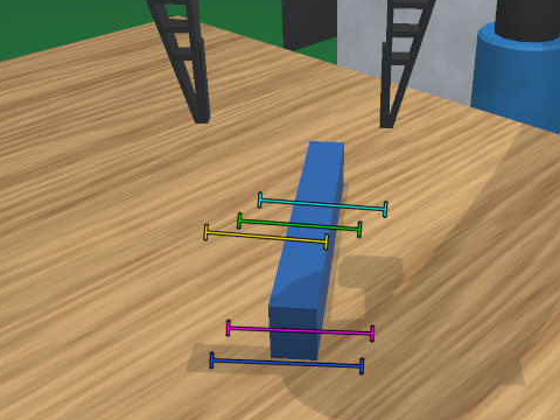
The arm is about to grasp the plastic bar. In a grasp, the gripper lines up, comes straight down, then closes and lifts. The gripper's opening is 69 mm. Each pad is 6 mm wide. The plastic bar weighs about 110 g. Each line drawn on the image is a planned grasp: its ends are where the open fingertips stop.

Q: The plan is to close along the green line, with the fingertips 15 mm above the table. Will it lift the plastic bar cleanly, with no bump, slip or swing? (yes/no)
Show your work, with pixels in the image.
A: Open fingertips: (239, 220) and (359, 229)
Way in: clear.
The fingers overlap it by 15 mm from their tips.
Width at the pads: 23 mm
Once gripped, the pads press on it about 5° from head-on.
Weight: about 110 g
Center of mass: (312, 234), 8 mm horizontally from the middle of where it's gripped
The pads can hold that.
Answer: yes
